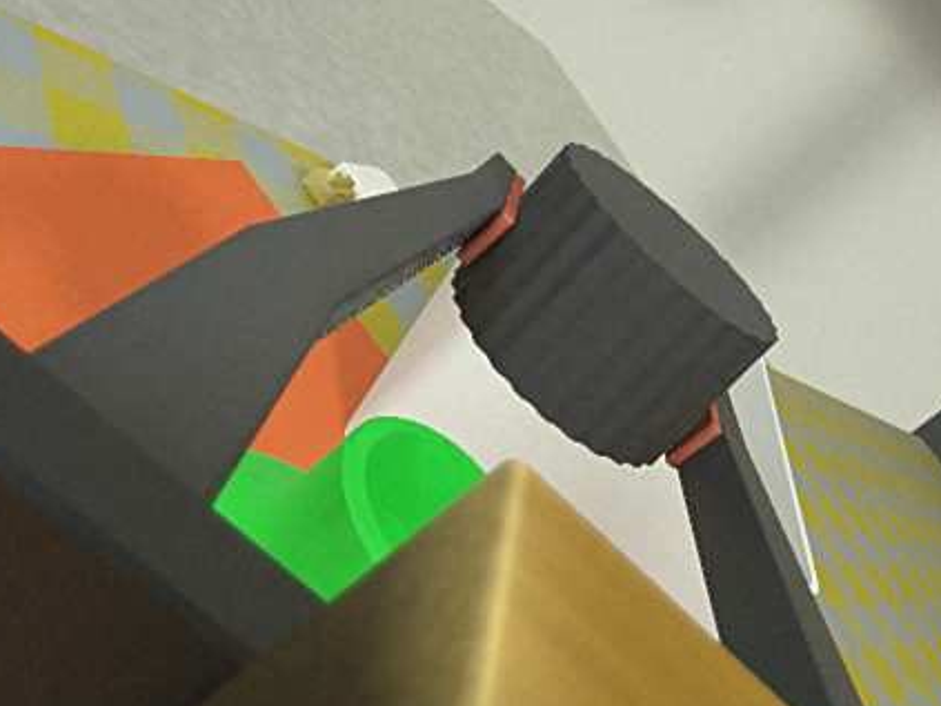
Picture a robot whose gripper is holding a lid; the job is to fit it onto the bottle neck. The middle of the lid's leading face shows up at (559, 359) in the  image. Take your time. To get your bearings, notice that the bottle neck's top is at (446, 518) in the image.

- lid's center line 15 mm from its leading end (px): (628, 286)
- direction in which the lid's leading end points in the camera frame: [-0.66, 0.72, 0.22]
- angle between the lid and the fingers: 93°
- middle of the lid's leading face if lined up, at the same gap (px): (551, 431)
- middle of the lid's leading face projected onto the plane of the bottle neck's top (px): (468, 438)
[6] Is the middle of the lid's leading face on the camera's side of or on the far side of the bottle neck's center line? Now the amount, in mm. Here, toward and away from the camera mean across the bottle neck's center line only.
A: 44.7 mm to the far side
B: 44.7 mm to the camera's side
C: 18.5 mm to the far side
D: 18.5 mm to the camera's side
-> C
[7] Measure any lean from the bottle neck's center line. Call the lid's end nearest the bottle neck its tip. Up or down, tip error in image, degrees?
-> Down 5°
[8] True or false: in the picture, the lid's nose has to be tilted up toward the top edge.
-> True
